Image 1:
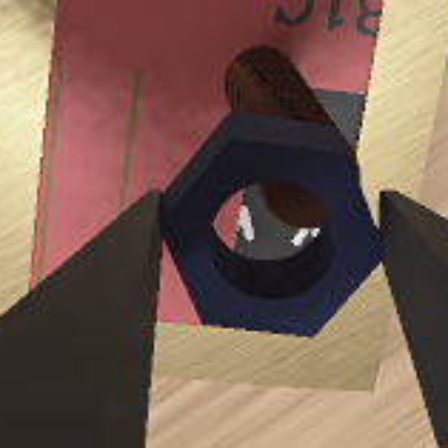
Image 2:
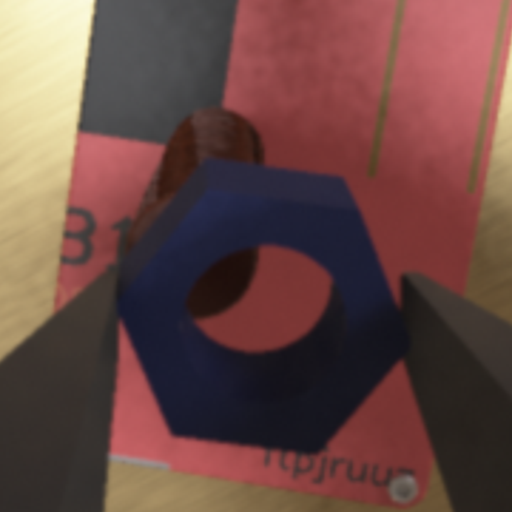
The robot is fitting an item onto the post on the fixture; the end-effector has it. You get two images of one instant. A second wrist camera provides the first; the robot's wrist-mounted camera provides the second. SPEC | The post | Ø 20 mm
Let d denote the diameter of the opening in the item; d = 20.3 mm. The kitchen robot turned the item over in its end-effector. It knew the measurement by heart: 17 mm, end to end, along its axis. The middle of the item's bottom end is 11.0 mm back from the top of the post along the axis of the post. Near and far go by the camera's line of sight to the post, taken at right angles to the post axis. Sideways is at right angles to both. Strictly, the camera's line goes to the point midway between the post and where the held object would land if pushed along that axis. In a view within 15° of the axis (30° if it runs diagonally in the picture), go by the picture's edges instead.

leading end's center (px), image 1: x=267, y=206
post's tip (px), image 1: x=311, y=183
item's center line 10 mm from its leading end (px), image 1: x=271, y=226
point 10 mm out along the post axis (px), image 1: x=320, y=202
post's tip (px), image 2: x=191, y=257
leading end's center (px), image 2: x=256, y=280
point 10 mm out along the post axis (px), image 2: x=186, y=277
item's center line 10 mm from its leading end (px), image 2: x=260, y=305
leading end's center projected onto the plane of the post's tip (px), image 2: x=257, y=258
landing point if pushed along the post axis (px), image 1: x=260, y=185
